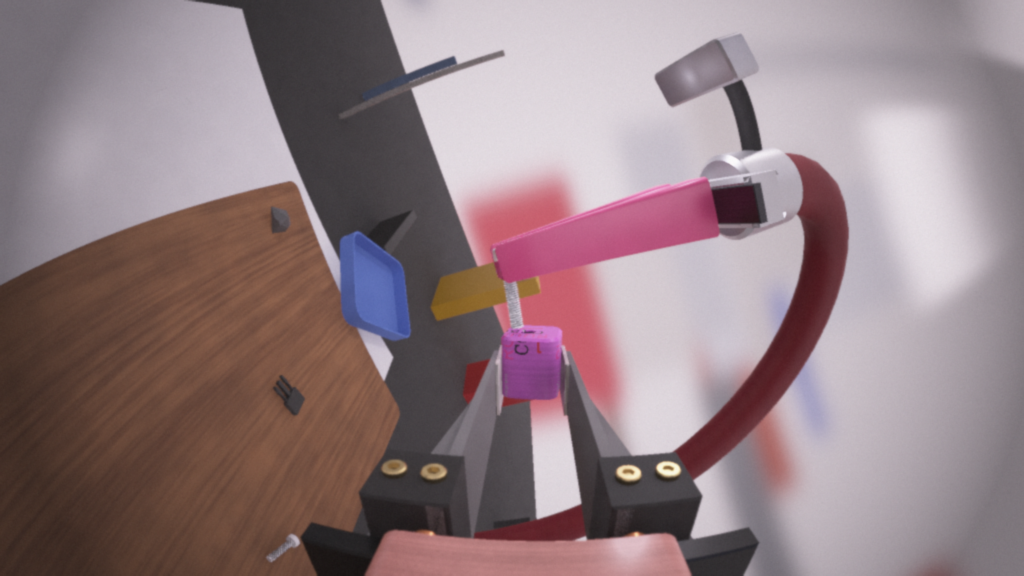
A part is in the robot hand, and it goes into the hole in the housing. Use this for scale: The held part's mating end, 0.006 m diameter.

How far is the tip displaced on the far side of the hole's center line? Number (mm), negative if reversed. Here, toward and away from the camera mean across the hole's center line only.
6

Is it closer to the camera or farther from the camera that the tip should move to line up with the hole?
Closer

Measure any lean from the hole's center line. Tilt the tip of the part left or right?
Left

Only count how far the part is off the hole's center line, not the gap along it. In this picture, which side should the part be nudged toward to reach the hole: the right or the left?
It should be nudged toward the right.

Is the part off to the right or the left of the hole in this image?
The left
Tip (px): [517, 327]
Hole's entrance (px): [527, 331]
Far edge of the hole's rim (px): [527, 330]
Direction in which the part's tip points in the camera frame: [0.15, 0.98, 0.13]
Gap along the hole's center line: 1 mm
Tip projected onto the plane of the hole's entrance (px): [517, 328]
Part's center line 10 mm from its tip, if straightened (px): [517, 305]
